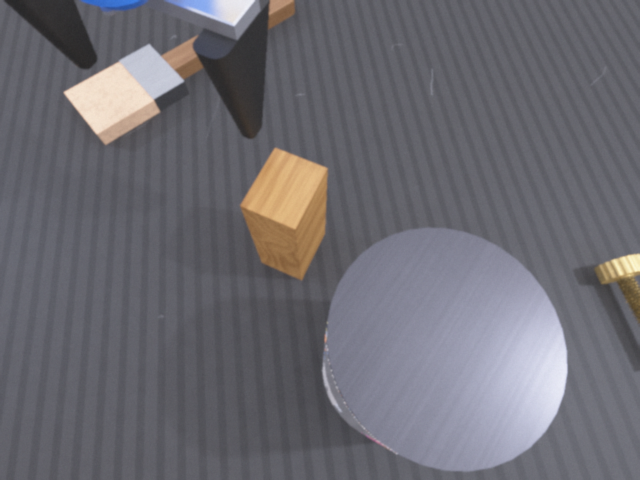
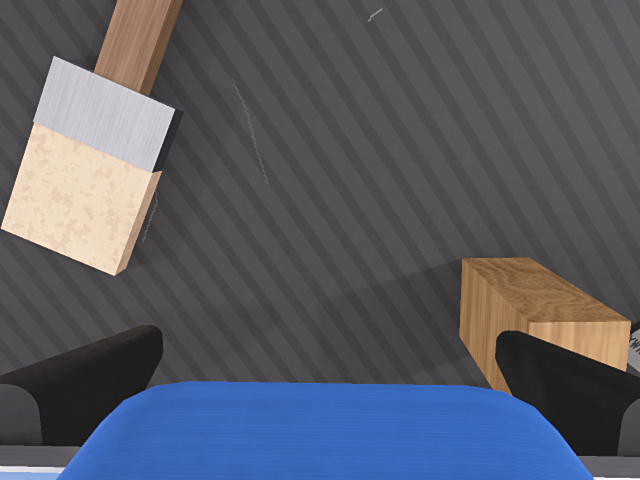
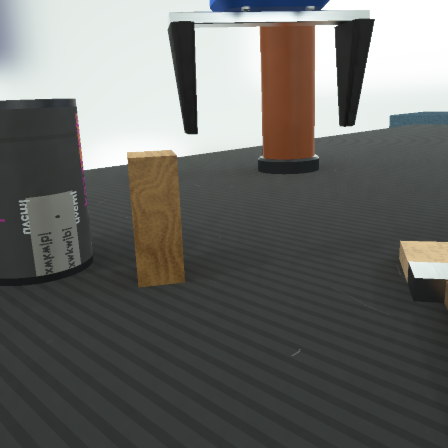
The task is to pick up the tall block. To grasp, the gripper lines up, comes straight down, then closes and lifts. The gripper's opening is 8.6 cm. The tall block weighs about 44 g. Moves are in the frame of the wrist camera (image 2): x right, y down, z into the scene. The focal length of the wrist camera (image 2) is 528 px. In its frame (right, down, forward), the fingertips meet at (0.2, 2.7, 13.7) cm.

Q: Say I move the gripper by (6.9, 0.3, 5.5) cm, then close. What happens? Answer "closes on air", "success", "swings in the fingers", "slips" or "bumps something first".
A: success
